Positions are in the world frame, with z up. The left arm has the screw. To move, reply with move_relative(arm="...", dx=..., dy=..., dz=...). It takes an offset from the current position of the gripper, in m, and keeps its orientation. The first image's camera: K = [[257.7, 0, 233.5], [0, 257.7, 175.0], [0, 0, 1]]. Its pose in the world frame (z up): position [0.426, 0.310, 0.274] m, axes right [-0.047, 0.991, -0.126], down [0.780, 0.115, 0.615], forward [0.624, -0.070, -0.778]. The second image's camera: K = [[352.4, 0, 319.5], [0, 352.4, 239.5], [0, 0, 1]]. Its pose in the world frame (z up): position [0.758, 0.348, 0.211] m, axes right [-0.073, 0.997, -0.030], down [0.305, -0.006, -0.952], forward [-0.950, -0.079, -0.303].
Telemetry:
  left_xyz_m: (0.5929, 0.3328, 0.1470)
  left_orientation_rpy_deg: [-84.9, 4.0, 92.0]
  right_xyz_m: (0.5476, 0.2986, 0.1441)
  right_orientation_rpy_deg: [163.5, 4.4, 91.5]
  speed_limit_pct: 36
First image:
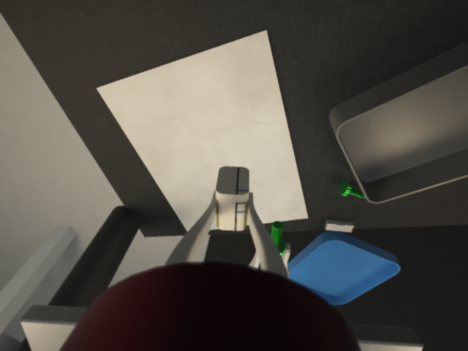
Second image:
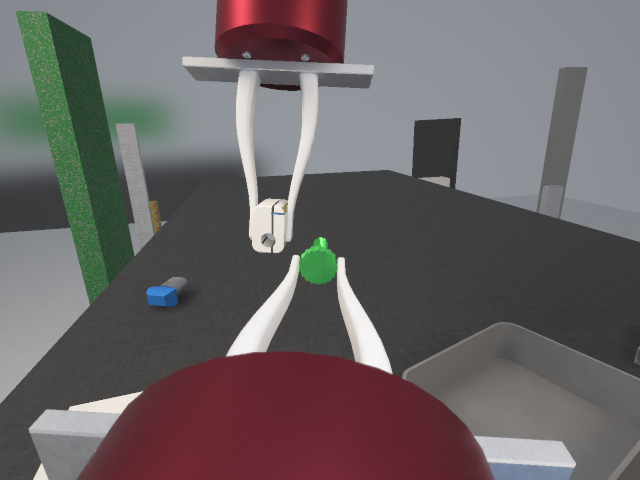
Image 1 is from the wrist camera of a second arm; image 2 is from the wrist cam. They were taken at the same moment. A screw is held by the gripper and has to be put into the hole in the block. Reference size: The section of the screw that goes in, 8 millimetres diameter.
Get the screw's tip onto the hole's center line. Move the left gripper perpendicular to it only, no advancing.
move_relative(arm="left", dx=0.0010, dy=-0.0323, dz=-0.0005)

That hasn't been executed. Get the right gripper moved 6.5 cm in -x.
move_relative(arm="right", dx=-0.0650, dy=0.0000, dz=0.0000)
